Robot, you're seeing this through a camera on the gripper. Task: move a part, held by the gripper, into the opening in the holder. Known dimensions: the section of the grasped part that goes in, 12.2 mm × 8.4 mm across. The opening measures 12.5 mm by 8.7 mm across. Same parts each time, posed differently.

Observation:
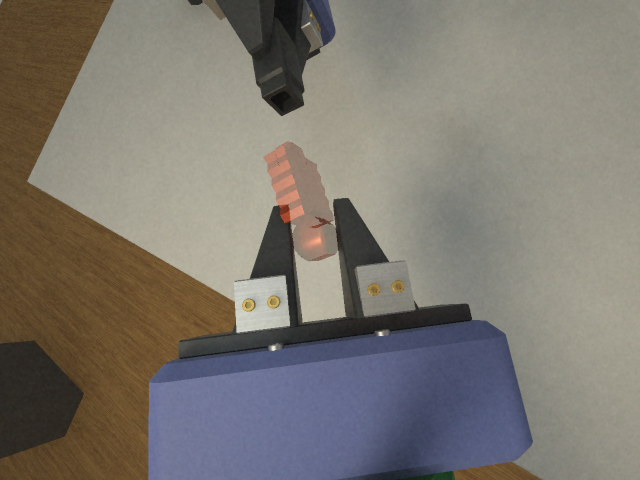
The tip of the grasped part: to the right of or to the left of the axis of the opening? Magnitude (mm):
2 mm left

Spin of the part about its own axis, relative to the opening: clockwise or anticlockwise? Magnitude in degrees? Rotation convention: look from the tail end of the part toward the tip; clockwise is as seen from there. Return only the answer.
4° anticlockwise

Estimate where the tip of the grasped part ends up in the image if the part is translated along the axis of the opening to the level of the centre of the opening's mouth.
[278, 96]

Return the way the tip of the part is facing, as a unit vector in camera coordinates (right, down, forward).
[-0.29, -0.93, 0.20]

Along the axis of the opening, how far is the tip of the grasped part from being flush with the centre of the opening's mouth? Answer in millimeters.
27 mm

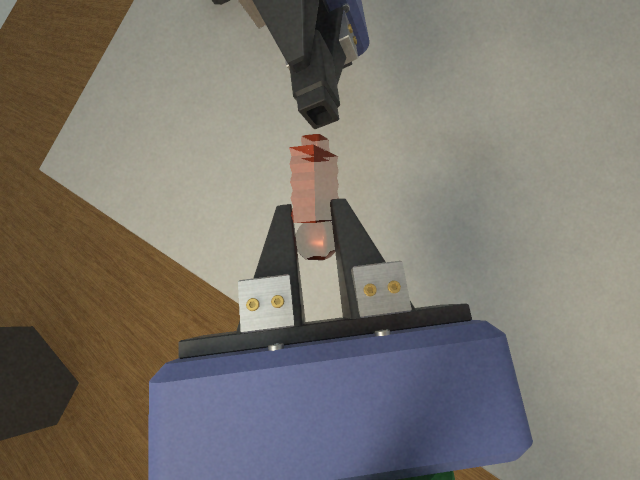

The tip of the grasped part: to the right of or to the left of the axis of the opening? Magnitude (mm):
3 mm left

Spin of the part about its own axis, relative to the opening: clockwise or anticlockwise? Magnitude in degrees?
0°

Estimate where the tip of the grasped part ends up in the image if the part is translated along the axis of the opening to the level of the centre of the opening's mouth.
[310, 101]

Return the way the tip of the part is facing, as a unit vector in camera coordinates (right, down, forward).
[-0.02, -0.99, -0.10]

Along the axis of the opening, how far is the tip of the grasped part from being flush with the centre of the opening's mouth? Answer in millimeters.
17 mm

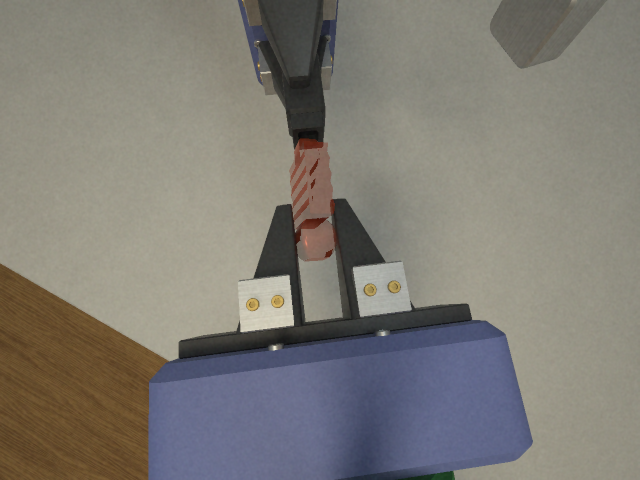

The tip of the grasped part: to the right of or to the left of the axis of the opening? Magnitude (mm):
2 mm left

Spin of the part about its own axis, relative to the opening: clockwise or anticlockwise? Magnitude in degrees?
16° clockwise

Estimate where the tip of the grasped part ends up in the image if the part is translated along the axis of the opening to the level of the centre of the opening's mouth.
[304, 139]

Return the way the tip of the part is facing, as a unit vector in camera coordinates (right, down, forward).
[-0.10, -0.98, 0.18]

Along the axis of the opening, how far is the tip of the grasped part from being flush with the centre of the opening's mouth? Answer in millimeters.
3 mm

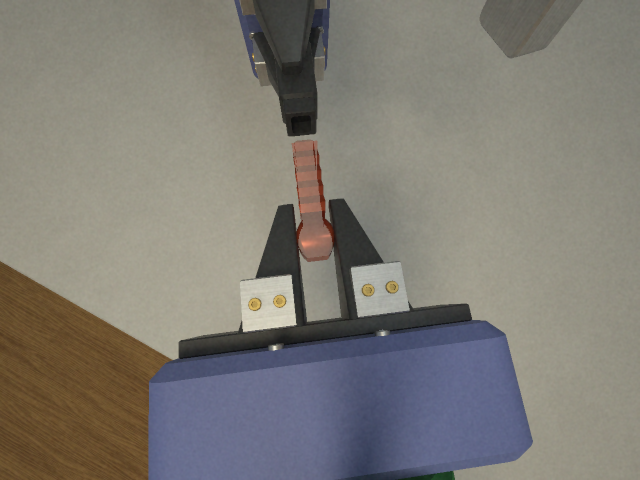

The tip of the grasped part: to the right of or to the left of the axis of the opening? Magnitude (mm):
0 mm

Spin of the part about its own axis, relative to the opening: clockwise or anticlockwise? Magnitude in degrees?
0°

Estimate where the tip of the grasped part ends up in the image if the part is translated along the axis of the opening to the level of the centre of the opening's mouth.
[301, 124]

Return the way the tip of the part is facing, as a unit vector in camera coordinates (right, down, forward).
[-0.12, -0.97, 0.23]

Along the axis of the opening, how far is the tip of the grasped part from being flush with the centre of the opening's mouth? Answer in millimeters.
11 mm

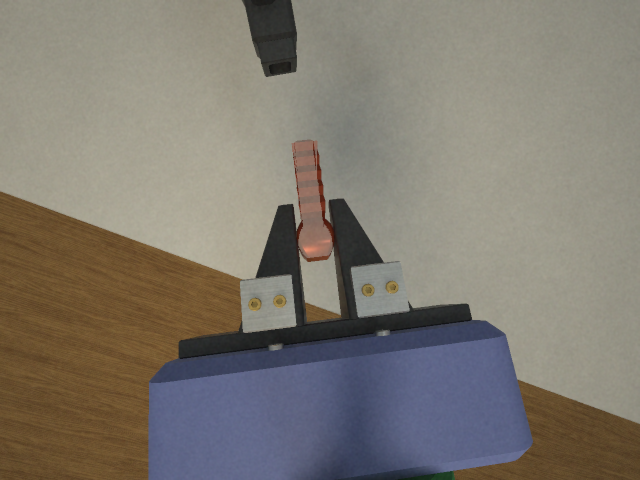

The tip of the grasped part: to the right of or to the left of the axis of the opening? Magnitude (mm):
4 mm right

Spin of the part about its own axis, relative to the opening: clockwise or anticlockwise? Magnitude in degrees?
0°

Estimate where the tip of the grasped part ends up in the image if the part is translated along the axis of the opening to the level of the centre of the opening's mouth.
[289, 69]

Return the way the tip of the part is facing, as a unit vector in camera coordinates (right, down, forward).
[-0.12, -0.97, 0.23]

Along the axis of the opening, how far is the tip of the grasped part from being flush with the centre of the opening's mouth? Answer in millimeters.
31 mm

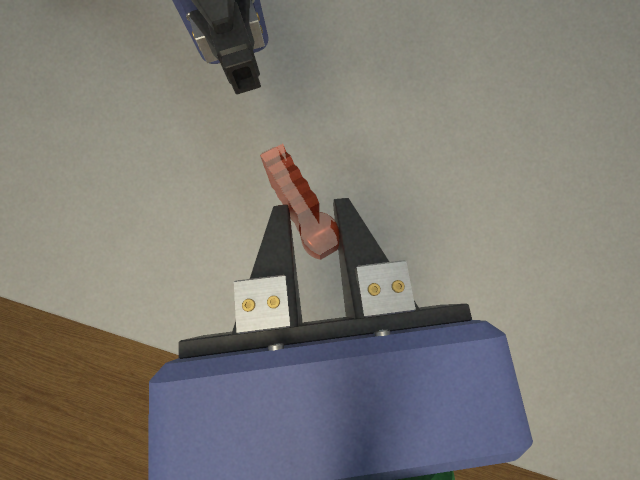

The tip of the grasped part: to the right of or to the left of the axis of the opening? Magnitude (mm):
1 mm right

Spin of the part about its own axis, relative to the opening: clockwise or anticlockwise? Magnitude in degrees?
3° clockwise

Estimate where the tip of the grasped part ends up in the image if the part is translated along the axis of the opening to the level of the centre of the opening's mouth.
[244, 75]

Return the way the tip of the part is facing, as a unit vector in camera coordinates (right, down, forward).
[-0.51, -0.82, 0.24]

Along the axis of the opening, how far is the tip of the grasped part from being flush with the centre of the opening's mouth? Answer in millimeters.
46 mm

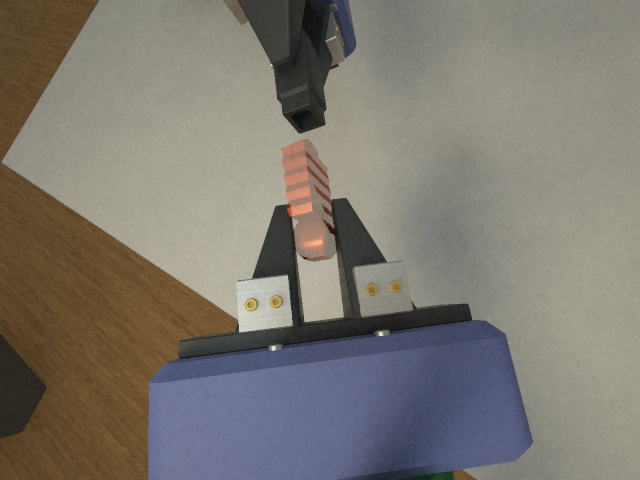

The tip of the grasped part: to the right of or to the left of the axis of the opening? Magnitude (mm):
2 mm left

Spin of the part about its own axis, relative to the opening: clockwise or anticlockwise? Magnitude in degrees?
0°

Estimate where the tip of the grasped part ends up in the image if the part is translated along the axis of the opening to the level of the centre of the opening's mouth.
[301, 125]

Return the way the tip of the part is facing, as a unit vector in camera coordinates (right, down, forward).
[-0.12, -0.97, 0.23]

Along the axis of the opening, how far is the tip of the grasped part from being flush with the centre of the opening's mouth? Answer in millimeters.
11 mm

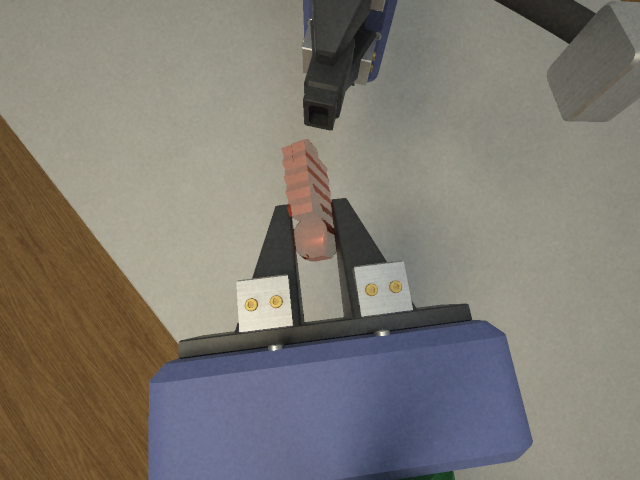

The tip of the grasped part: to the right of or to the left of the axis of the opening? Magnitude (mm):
2 mm left

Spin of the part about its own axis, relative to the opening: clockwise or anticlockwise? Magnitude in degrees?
22° anticlockwise

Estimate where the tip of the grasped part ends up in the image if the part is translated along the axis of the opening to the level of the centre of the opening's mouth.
[311, 120]

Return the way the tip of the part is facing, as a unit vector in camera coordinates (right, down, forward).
[-0.12, -0.97, 0.23]

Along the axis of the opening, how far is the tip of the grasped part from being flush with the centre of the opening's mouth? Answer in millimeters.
14 mm
